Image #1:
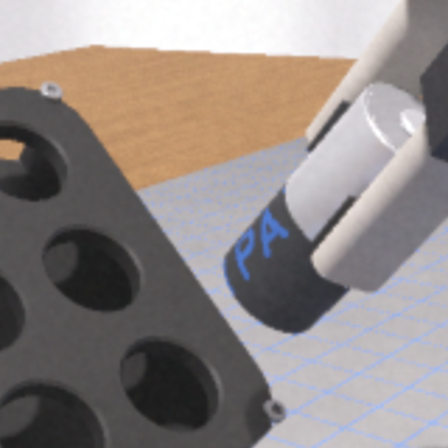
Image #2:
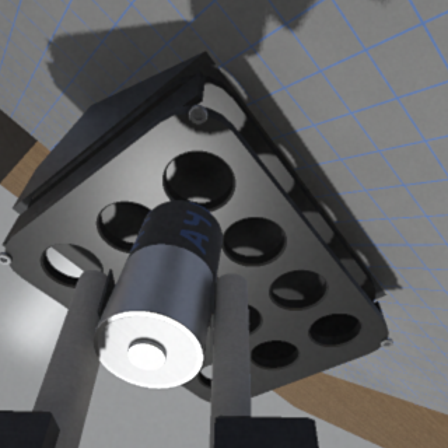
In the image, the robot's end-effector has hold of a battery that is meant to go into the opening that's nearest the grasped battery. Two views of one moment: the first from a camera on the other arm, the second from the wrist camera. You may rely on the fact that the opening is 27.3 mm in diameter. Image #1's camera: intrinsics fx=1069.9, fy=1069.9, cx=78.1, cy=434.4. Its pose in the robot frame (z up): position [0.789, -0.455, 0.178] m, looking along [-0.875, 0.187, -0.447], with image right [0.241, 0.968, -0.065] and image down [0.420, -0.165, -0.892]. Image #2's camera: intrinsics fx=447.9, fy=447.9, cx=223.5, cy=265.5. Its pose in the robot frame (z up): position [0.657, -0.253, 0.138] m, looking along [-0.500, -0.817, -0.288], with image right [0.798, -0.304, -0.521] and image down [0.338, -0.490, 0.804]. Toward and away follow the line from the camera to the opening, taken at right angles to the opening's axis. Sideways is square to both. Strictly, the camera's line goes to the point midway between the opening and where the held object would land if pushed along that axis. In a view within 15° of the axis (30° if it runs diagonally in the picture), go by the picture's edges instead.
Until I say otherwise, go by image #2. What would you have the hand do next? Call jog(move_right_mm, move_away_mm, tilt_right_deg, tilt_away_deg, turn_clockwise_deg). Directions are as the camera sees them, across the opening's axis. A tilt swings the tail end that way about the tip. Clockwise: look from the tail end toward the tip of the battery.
jog(3.6, 5.9, 5, 6, 0)
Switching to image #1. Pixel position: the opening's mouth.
(172, 383)
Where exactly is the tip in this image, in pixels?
(270, 288)
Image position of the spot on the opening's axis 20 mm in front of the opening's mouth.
(206, 339)
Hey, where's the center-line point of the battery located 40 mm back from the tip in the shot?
(384, 166)
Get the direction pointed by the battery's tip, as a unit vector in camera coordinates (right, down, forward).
[-0.45, 0.52, 0.73]
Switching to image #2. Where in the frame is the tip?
(182, 235)
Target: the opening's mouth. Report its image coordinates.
(199, 183)
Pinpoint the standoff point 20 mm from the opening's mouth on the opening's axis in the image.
(195, 214)
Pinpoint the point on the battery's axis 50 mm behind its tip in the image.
(147, 353)
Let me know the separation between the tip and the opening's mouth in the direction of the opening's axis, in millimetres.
39.9 mm
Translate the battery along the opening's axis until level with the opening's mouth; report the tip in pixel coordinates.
(191, 169)
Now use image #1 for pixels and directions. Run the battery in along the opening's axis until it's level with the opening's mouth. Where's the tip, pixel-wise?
(195, 380)
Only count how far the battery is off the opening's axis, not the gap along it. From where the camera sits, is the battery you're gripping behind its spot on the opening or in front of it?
Behind
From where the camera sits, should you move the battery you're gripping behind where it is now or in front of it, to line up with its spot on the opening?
In front
